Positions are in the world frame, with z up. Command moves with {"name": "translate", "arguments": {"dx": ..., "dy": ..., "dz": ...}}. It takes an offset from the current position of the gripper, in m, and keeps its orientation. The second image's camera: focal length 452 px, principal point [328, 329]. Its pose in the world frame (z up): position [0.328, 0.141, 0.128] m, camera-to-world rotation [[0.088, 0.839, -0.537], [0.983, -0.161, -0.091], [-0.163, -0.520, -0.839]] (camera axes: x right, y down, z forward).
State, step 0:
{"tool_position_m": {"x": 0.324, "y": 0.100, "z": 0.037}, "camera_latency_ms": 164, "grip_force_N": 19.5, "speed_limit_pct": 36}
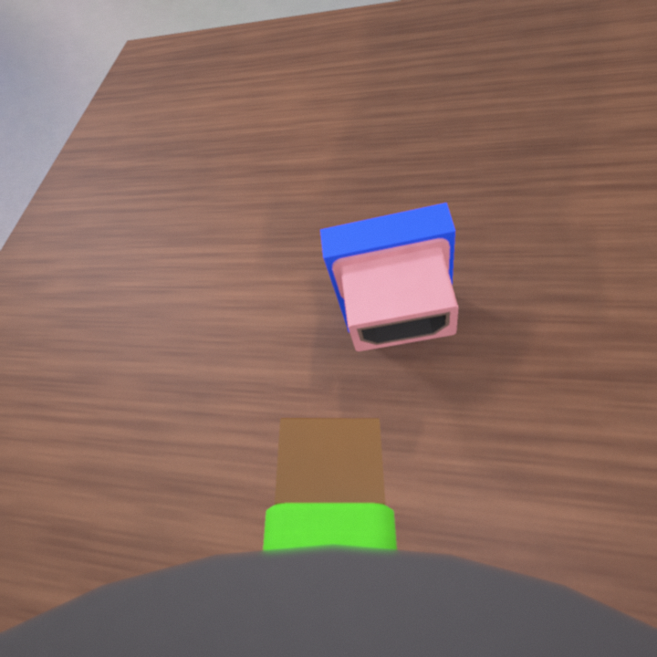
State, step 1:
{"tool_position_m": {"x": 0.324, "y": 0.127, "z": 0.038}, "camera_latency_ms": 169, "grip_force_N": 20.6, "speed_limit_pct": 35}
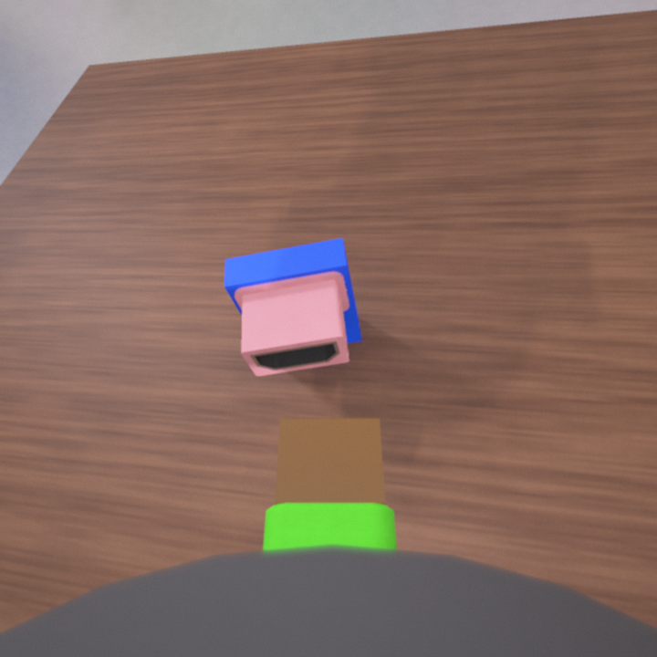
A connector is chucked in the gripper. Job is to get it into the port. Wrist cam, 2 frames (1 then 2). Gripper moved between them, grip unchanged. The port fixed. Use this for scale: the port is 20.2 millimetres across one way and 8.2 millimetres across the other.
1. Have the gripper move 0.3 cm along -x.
{"name": "translate", "arguments": {"dx": -0.003, "dy": 0.000, "dz": 0.000}}
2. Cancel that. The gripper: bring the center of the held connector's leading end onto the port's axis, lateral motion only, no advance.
{"name": "translate", "arguments": {"dx": 0.000, "dy": -0.008, "dz": -0.012}}
